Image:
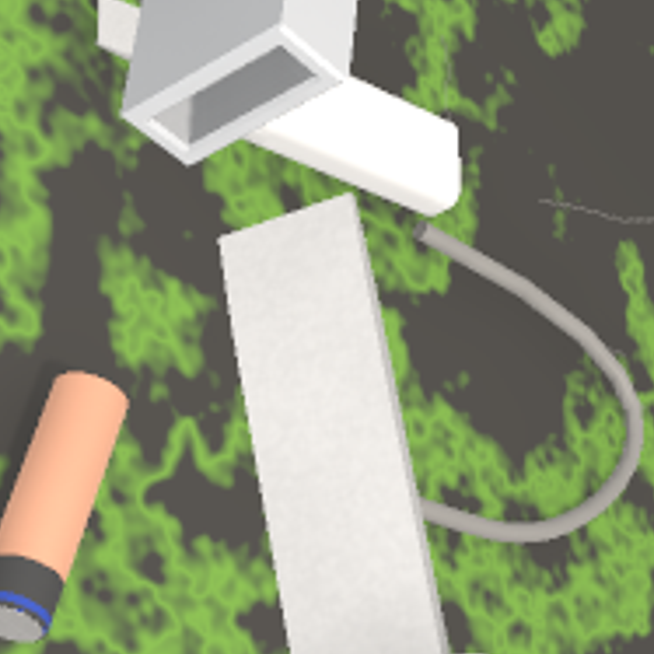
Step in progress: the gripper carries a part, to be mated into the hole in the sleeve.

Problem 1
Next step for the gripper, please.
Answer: Swing the part's rear end 17° left and 14° toward the camera, pivoting on its tip. Roll it 17° counterclockwise, as seen from its rear end. Shift the part 5 mm left and 8 mm toward the camera. Then slide it straight in.
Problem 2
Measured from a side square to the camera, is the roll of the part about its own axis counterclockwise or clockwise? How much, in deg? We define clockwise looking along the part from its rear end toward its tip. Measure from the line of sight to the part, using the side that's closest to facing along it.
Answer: counterclockwise, 21°
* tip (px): [286, 217]
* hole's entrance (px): [232, 101]
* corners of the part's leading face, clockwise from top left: [218, 237], [349, 192], [354, 196], [223, 241]
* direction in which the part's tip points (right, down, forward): [-0.21, -0.94, 0.27]
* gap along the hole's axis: 4 mm
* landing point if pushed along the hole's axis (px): [291, 175]
